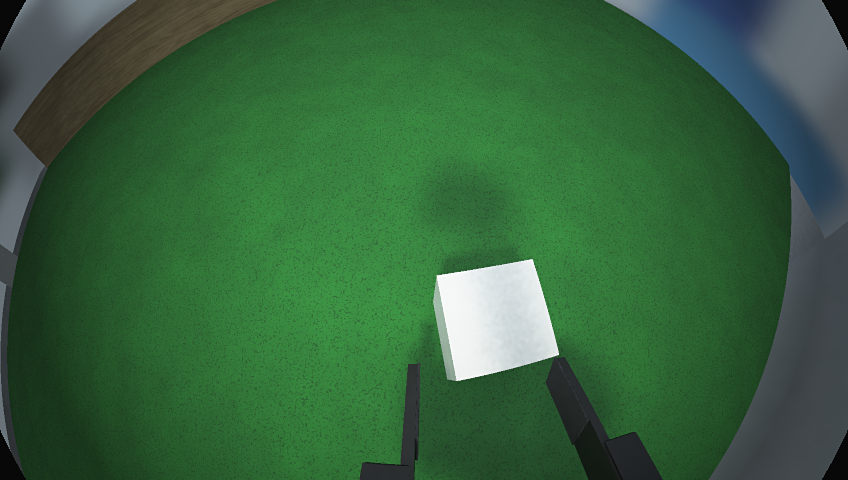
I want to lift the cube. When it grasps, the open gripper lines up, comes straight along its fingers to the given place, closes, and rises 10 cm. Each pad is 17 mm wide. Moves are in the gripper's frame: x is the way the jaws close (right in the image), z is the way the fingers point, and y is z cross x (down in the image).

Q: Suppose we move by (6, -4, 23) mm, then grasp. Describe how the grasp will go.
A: It's held firmly, and lifts cleanly.

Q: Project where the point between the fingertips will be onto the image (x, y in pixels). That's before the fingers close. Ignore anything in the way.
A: (493, 336)

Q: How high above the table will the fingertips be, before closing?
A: 29 mm
